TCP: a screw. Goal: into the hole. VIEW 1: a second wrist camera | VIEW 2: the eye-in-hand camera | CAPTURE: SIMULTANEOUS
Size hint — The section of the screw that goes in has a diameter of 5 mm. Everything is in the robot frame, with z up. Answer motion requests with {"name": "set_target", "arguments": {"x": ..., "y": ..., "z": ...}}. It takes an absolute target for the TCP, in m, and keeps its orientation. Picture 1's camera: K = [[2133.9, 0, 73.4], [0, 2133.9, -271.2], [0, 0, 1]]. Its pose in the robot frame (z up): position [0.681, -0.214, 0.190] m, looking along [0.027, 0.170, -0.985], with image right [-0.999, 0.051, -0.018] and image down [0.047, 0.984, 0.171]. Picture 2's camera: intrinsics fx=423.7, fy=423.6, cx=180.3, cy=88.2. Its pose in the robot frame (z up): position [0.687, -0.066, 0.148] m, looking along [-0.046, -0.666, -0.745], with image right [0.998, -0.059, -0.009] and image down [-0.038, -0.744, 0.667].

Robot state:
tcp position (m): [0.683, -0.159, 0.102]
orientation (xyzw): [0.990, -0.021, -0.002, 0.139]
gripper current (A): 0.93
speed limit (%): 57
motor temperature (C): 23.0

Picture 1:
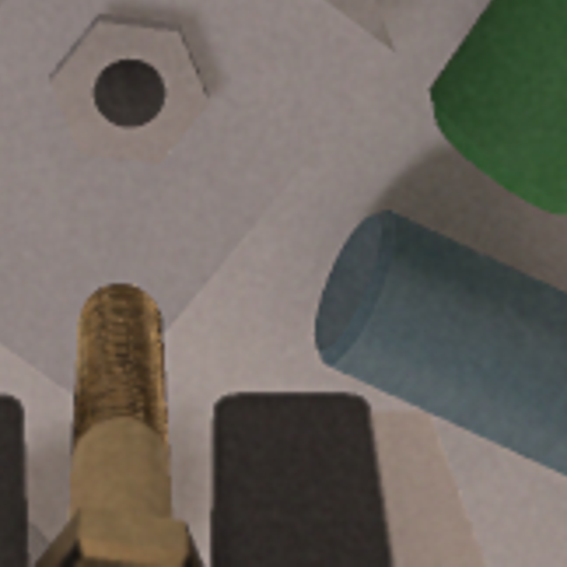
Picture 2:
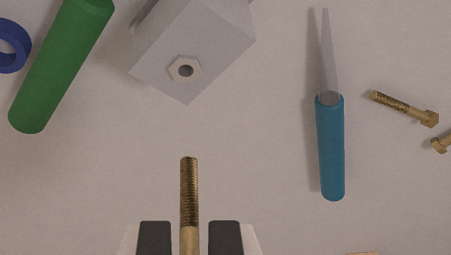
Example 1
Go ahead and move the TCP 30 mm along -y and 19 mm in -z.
{"name": "set_target", "arguments": {"x": 0.683, "y": -0.189, "z": 0.083}}
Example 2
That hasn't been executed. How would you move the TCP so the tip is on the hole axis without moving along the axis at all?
{"name": "set_target", "arguments": {"x": 0.682, "y": -0.159, "z": 0.102}}
